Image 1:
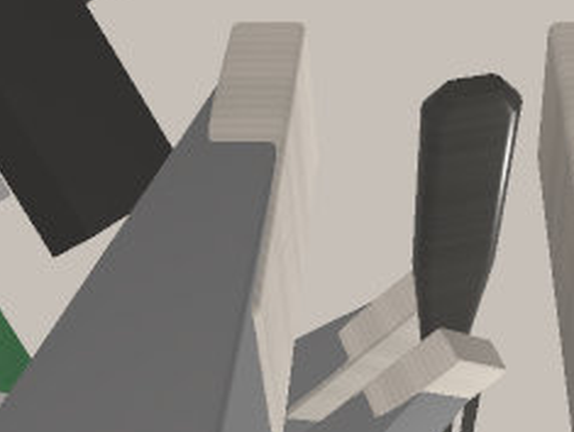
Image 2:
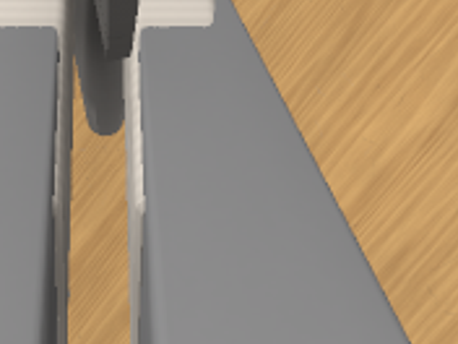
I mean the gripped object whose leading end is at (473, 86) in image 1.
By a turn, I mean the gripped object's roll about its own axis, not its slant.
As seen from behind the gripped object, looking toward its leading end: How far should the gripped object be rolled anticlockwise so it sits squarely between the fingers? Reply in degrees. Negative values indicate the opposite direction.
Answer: -11
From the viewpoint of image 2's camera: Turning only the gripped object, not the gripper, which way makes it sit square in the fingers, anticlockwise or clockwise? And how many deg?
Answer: Clockwise, 11 degrees
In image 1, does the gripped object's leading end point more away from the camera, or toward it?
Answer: Toward
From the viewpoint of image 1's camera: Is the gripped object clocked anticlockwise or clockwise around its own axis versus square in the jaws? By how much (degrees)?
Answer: Clockwise, 11 degrees
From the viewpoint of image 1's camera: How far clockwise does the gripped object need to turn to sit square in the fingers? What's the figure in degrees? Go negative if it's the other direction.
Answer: -11
